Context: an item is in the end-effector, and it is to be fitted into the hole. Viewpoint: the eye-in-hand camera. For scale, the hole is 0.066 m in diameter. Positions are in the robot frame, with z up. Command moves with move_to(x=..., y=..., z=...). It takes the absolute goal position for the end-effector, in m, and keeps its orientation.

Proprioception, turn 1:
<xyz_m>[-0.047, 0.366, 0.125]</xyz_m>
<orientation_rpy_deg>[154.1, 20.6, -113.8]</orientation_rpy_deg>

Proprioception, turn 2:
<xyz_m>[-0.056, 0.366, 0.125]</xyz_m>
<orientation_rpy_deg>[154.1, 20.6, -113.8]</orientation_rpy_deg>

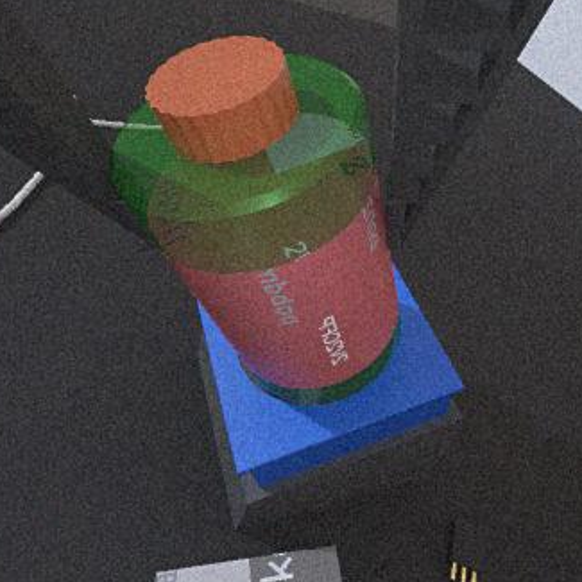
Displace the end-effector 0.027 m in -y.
move_to(x=-0.056, y=0.339, z=0.125)
